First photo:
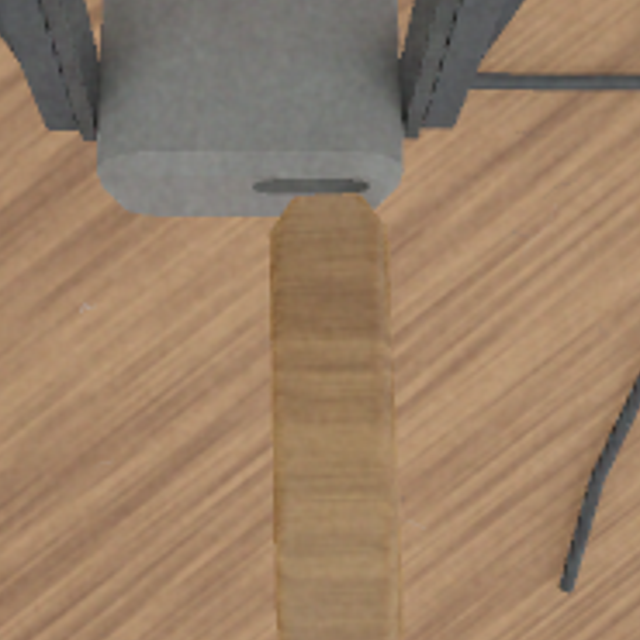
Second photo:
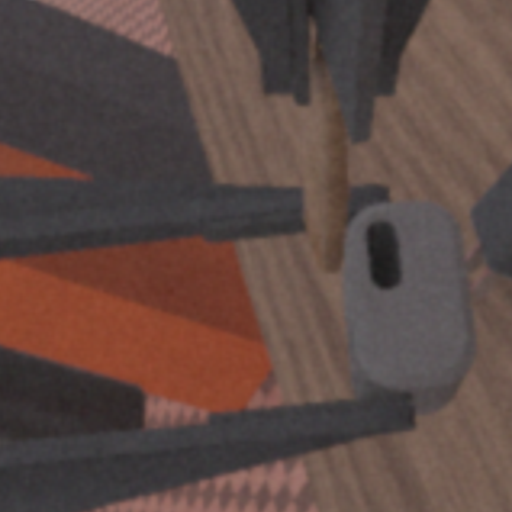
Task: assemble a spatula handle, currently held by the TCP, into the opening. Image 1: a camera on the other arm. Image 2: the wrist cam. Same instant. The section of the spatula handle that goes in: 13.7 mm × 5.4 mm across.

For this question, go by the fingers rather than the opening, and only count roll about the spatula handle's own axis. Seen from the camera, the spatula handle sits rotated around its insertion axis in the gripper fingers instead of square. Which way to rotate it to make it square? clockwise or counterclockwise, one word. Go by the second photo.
clockwise
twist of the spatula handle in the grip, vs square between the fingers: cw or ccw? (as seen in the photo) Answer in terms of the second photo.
ccw
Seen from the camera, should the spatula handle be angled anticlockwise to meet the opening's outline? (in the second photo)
No
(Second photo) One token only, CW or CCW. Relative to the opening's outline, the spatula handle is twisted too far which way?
CCW
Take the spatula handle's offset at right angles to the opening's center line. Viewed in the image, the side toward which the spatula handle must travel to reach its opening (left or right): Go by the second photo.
Right
